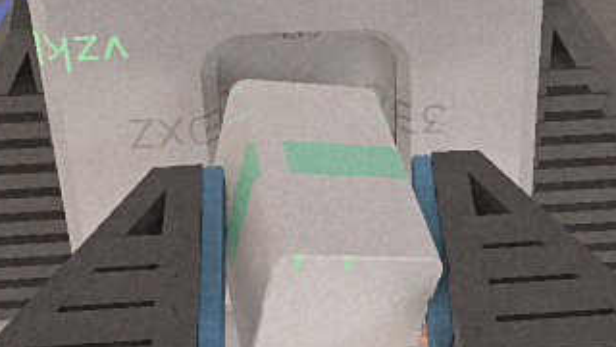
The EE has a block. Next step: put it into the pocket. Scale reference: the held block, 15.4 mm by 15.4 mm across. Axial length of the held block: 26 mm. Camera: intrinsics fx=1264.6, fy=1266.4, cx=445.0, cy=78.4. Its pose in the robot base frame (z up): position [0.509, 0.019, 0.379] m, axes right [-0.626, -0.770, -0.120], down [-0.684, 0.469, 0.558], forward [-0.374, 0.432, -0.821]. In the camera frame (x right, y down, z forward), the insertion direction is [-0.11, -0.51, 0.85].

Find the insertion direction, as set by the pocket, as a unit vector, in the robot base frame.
[0.10, 0.22, -0.97]

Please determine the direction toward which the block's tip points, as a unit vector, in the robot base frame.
[0.27, 0.28, -0.92]

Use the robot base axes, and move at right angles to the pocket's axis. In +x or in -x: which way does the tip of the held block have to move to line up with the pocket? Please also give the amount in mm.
-x, 1.3 mm

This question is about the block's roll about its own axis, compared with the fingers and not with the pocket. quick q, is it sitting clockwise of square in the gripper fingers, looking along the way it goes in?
yes

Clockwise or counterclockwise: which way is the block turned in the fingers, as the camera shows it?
clockwise

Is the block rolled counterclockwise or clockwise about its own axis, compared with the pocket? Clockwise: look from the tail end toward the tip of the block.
clockwise

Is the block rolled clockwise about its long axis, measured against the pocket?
yes

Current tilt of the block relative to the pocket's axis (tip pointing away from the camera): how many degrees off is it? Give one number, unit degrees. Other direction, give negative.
-5

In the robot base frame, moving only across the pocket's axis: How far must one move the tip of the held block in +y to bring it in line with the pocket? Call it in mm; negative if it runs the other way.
-1.3

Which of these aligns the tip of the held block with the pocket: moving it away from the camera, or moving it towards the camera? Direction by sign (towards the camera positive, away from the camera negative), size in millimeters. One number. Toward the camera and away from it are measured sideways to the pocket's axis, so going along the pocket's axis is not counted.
-0.1

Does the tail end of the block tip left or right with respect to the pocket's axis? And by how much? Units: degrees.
right, 9 degrees

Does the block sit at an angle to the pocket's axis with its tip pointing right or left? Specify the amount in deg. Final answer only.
left, 9 degrees

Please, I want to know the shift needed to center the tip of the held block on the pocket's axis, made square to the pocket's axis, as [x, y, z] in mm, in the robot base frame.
[-1.3, -1.3, -0.4]
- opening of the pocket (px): (309, 122)
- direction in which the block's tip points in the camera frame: [-0.27, -0.57, 0.78]
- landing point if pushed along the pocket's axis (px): (291, 122)
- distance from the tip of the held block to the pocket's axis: 1.9 mm
